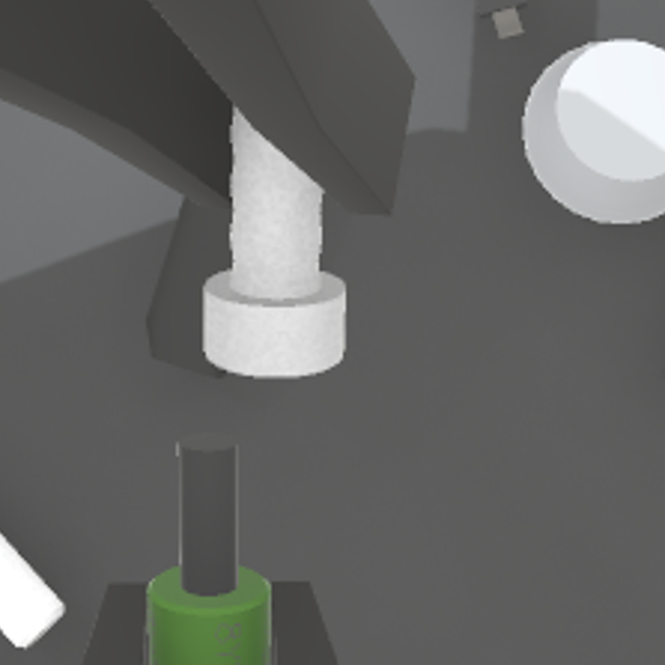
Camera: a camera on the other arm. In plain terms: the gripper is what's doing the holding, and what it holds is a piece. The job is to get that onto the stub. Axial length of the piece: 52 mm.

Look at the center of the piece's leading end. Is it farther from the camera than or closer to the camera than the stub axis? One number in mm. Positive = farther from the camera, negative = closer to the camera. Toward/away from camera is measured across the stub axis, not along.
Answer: 8.0

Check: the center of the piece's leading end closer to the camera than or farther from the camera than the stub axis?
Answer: farther

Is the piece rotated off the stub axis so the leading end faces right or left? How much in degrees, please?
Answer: right, 0.2°

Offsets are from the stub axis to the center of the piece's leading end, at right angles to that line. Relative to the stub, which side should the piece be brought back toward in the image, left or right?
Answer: Left

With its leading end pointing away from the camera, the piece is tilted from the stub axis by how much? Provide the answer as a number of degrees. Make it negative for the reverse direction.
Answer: 6.3

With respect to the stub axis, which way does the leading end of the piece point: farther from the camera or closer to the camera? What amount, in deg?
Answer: farther, 6.3°

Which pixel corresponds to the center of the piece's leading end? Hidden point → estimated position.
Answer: x=274, y=354

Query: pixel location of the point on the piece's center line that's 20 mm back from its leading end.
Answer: x=277, y=181

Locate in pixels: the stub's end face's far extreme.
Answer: x=209, y=432

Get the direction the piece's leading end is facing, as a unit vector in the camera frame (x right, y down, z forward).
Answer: [-0.02, 0.85, 0.52]

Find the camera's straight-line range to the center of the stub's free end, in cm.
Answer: 14.8 cm

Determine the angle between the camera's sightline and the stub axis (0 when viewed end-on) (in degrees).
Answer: 72.5°

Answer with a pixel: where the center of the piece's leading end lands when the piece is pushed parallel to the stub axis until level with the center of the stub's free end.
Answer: x=273, y=421
